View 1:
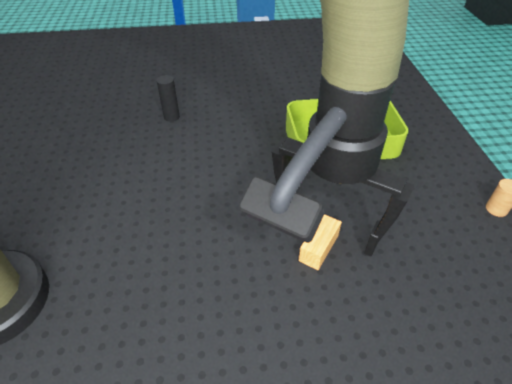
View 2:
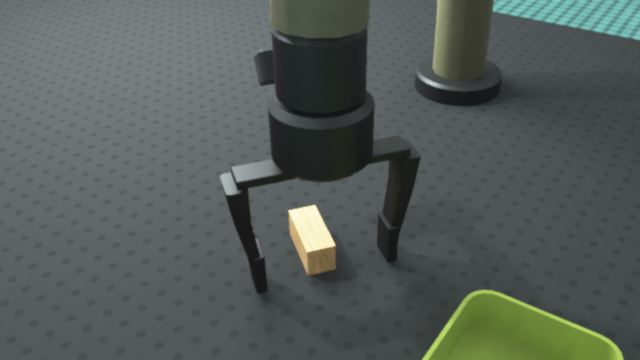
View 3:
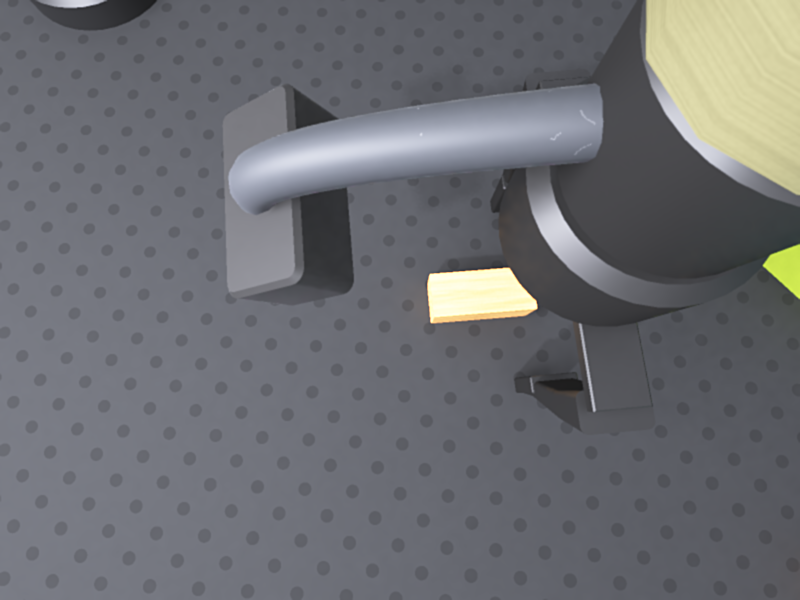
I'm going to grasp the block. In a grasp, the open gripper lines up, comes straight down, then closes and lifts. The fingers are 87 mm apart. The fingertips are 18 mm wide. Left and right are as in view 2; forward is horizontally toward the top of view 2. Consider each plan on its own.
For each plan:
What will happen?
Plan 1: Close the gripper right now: It's held firmly, and lifts cleanly.
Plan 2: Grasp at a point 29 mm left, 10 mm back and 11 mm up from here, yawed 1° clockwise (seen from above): It slips out as the fingers close.
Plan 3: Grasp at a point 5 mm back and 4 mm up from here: It's held firmly, and lifts cleanly.
